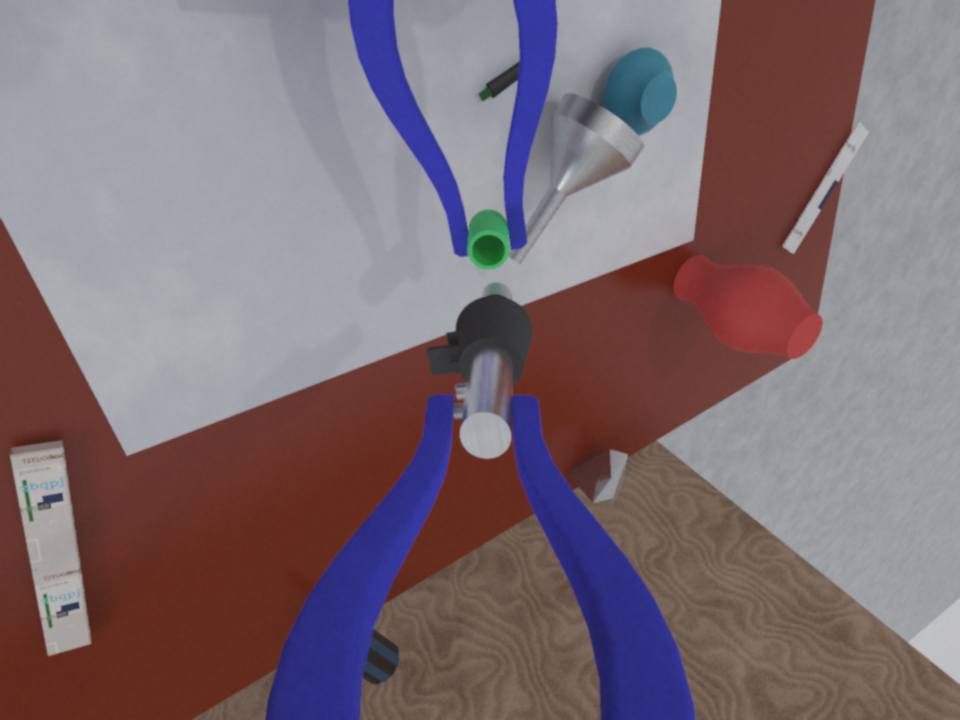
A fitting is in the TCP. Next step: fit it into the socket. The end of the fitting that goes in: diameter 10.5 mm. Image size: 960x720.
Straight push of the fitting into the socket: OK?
Not yet. Swing the fitting's rear end 3 degrees to the right, pivoting on its leading end. Shift the fitting 2.6 mm to the left and 11.6 mm nearer to the camera. Then guide it straight in.
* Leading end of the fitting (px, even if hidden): (496, 295)
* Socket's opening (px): (488, 250)
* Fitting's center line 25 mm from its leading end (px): (494, 328)
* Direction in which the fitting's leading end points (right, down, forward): [0.06, -0.50, 0.87]
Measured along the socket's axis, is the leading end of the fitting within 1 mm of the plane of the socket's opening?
No
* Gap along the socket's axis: 12.9 mm
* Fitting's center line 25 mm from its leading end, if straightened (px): (497, 330)
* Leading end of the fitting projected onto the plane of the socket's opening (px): (496, 280)
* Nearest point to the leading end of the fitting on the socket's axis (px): (488, 264)
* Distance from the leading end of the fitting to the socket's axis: 11.9 mm
